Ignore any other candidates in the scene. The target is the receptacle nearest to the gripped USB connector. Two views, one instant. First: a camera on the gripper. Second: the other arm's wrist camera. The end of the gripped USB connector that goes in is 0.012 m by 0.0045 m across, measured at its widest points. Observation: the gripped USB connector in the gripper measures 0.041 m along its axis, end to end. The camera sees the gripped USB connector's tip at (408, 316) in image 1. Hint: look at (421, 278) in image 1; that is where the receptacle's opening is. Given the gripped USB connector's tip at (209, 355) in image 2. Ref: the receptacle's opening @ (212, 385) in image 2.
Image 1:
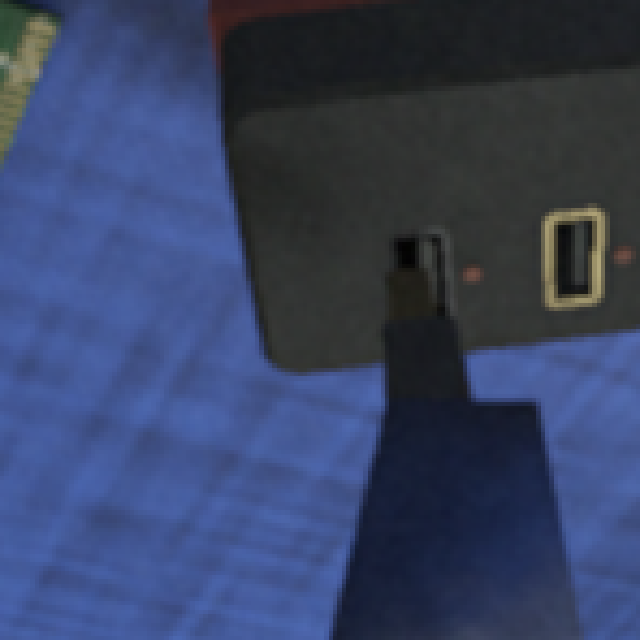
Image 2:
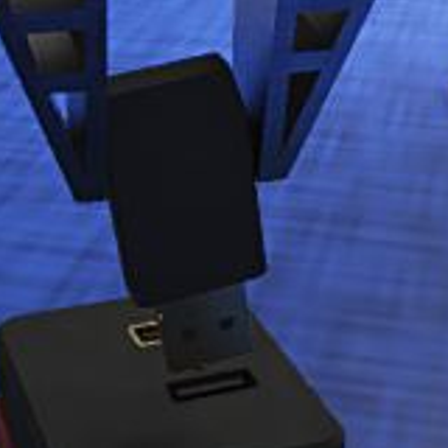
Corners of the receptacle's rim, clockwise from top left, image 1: (392, 238), (442, 231), (449, 317), (402, 323)
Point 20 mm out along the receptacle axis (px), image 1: (445, 418)
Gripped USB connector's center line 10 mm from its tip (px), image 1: (418, 375)
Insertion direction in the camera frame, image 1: [-0.17, -0.70, 0.69]
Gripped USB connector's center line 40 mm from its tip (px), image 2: (163, 84)
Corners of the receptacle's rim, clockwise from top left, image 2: (163, 384), (247, 367), (261, 386), (175, 403)
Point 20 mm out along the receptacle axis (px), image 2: (213, 259)
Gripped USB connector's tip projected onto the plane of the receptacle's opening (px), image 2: (209, 394)
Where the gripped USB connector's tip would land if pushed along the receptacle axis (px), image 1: (401, 272)
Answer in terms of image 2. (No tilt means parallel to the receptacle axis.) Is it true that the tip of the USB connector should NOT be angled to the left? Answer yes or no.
no
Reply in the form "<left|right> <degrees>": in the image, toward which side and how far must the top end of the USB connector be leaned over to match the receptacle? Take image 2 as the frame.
right 8
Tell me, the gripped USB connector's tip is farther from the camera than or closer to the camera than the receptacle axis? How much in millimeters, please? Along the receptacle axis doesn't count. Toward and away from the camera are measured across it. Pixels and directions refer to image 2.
Closer, 2.4 mm
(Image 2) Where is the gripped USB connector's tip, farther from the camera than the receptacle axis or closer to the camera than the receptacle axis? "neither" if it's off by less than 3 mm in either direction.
neither
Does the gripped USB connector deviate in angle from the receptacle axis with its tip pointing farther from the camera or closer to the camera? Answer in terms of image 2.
Farther
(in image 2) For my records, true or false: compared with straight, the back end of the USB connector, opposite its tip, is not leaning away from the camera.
True
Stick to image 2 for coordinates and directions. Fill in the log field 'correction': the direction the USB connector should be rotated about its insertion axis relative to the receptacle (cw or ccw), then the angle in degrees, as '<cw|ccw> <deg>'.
ccw 4
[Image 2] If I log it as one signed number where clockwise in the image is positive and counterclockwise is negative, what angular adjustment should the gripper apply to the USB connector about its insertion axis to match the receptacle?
-4°
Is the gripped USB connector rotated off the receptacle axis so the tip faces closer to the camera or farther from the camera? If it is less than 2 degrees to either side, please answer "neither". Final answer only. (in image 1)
Farther
